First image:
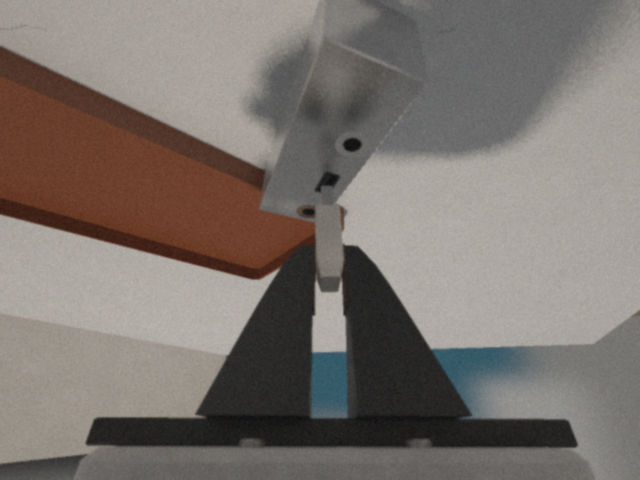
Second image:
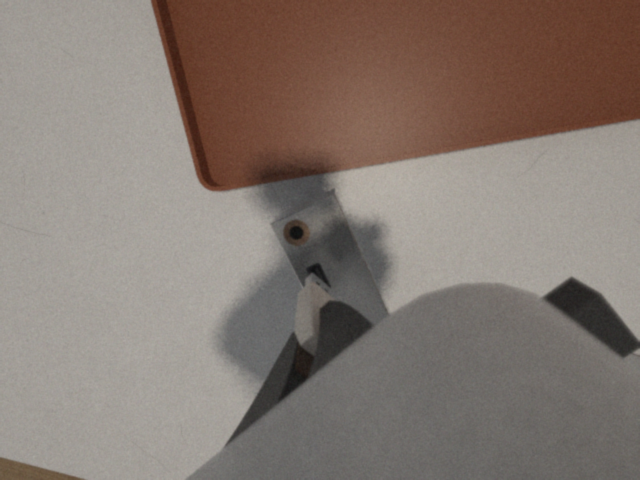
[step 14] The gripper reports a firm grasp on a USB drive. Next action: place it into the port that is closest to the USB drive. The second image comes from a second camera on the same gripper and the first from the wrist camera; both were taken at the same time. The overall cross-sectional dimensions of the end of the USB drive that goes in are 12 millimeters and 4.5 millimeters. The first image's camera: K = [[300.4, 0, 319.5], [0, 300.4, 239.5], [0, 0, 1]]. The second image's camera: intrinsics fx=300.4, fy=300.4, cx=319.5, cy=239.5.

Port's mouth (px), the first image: (327, 183)
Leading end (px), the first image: (326, 196)
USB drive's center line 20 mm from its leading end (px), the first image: (327, 234)
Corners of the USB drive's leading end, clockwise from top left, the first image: (320, 185), (332, 185), (330, 206), (320, 206)
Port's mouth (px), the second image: (318, 278)
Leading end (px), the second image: (318, 283)
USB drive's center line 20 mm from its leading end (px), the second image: (318, 310)
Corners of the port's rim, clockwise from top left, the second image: (308, 268), (317, 264), (329, 287), (319, 291)
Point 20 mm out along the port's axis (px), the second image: (316, 296)
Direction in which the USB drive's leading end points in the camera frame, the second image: [-0.01, -0.38, 0.92]
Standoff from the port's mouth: 6.7 mm
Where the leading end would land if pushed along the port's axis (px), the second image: (319, 278)
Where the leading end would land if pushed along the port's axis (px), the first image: (326, 183)

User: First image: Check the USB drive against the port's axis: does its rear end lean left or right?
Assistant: Right

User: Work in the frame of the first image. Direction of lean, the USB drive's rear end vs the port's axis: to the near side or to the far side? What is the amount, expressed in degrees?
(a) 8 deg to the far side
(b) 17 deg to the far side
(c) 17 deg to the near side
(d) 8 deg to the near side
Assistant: d

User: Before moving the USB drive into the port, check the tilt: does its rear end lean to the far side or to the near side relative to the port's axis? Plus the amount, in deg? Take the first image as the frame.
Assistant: 8 deg to the near side

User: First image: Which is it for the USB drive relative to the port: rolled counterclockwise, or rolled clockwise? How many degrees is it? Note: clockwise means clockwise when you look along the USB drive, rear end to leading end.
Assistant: 21 deg counterclockwise

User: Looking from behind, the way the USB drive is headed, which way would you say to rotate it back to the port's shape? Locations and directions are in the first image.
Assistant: Clockwise.

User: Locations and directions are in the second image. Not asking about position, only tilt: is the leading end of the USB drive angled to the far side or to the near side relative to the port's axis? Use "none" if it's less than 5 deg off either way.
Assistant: Near side

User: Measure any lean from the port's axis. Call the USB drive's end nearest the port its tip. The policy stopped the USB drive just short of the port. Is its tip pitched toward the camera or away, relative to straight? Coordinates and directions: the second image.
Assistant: Its tip is pitched toward the camera.

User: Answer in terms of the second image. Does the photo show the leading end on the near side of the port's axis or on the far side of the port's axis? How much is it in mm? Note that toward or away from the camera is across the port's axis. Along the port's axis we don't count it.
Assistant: 0.1 mm to the near side
